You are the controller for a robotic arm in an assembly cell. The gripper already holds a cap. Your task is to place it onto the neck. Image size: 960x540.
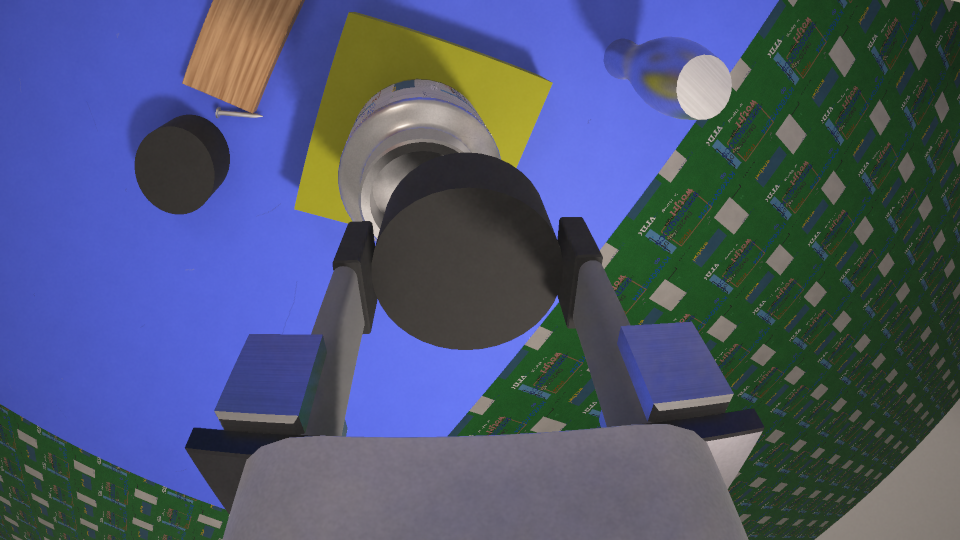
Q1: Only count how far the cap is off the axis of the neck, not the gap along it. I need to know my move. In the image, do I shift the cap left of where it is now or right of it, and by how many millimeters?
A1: Left of it, 14.1 mm
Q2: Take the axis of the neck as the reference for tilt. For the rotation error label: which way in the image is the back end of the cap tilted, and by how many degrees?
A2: Left, 5.3°
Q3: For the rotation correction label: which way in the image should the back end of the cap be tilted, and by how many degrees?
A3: Right, 5.3°
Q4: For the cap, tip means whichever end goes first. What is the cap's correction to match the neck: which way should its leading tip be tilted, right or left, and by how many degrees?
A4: Left, 5.3 degrees
